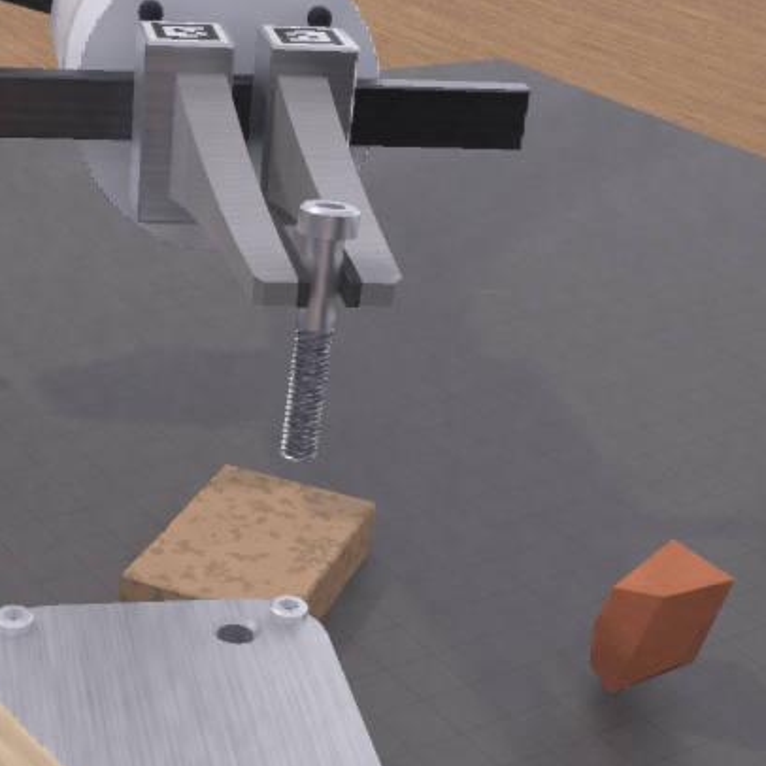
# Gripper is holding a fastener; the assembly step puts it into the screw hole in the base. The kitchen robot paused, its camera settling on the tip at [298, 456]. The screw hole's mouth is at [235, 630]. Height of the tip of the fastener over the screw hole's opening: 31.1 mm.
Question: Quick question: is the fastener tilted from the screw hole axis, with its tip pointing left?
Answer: yes
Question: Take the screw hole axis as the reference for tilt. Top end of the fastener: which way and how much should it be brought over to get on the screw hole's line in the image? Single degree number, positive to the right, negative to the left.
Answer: -2°
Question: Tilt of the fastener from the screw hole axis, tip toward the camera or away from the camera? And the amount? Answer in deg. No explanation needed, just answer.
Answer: 8° toward
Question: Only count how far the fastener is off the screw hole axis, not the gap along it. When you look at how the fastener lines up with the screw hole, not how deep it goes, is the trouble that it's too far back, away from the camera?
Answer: Yes
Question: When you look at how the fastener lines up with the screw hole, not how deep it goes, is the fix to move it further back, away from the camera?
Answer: No
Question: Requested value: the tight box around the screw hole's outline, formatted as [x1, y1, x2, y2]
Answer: [216, 619, 254, 640]
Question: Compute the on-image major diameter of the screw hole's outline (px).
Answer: 38
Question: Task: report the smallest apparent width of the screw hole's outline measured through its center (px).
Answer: 21
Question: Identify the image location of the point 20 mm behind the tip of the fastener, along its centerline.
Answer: [313, 336]
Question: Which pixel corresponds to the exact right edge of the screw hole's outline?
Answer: [254, 631]
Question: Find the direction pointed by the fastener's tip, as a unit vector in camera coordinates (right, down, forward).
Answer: [-0.10, 0.92, 0.37]
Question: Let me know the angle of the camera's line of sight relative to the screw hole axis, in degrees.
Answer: 57
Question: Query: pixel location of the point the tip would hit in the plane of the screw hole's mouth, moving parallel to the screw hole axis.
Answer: [281, 618]
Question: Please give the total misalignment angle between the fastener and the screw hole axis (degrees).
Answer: 8
